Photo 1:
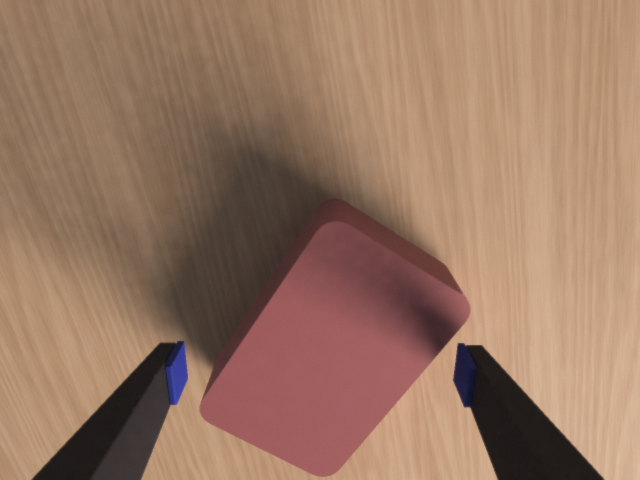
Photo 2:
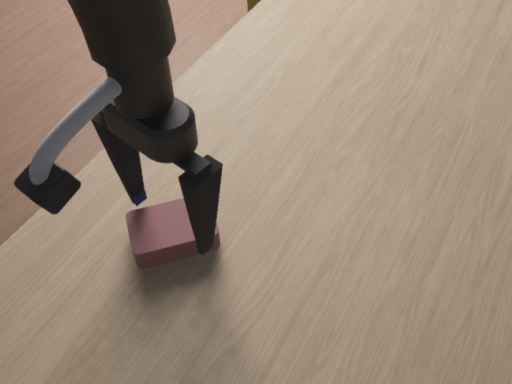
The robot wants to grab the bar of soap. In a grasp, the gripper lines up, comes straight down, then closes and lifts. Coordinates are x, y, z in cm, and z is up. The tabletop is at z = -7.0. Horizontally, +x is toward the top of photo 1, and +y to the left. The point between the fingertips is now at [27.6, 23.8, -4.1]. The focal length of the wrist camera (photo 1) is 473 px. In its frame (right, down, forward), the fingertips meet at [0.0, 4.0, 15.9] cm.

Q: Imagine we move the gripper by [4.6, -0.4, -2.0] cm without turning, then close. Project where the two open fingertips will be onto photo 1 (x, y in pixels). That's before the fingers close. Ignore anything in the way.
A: [200, 211] and [464, 213]

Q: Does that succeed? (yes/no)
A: no
